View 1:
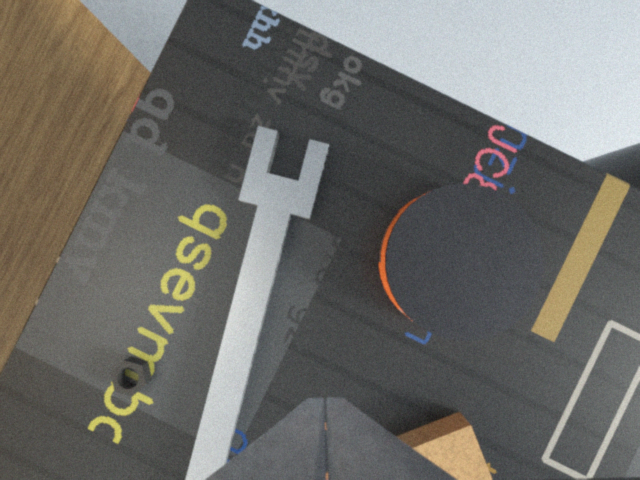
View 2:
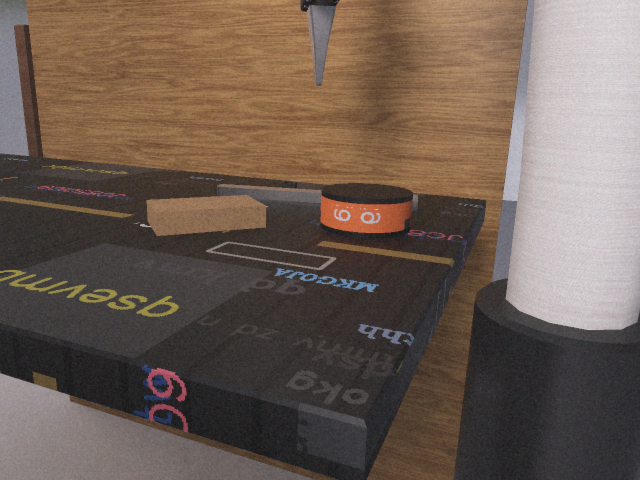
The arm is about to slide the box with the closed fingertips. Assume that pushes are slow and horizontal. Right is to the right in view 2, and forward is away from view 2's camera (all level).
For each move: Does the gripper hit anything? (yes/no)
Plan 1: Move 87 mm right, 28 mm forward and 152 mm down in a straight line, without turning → yes
